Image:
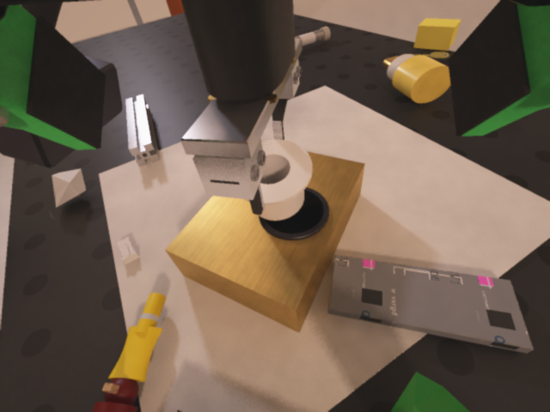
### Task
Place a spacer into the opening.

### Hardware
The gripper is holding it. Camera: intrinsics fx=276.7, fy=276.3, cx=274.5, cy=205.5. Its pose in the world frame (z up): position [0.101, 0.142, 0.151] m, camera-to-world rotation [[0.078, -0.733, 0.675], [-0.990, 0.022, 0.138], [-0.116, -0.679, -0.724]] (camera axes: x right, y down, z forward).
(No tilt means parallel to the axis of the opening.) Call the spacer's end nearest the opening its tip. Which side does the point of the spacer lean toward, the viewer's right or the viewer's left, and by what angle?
The viewer's right, 2°
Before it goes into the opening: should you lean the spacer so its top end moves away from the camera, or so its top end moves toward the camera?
away
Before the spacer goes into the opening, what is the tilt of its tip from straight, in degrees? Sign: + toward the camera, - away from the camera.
-9°
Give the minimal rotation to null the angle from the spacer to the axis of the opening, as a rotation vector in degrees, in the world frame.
[1, 9, 0]
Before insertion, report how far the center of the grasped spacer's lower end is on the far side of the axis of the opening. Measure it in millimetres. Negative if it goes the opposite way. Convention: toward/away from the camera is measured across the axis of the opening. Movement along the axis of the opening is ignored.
6.1
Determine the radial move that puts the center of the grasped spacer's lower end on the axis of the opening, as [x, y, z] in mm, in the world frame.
[-4.8, -9.0, 0.0]
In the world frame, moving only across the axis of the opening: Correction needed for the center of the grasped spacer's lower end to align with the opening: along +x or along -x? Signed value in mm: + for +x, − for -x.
-4.8
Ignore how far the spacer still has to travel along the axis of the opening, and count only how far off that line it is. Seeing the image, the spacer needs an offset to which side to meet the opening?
The right
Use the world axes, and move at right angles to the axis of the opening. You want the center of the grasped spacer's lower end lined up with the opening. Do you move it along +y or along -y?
-y
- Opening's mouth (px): (293, 209)
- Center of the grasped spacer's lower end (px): (277, 197)
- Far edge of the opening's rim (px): (290, 189)
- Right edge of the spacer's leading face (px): (304, 193)
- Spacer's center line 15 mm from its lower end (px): (273, 181)
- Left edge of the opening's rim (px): (263, 213)
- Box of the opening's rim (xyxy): [263, 188, 323, 233]
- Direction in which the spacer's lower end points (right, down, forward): [0.15, 0.55, 0.82]
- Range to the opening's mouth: 16.2 cm
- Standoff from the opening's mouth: 5.6 mm
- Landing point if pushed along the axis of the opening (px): (278, 203)
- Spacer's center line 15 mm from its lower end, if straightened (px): (274, 178)
